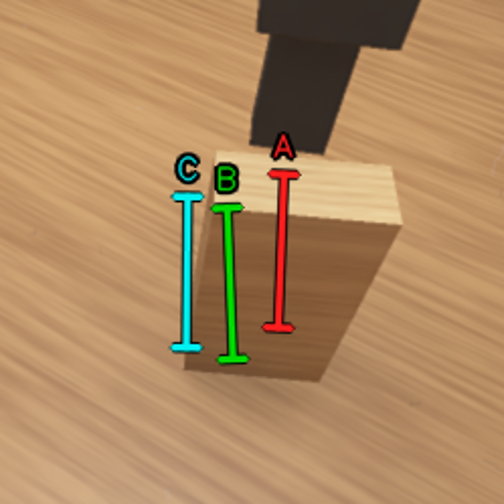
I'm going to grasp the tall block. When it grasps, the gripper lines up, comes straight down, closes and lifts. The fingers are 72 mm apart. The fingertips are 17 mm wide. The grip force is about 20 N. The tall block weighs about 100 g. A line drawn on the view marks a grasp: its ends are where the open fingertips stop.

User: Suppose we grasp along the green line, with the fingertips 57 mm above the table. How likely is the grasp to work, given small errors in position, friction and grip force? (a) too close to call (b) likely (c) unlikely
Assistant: b
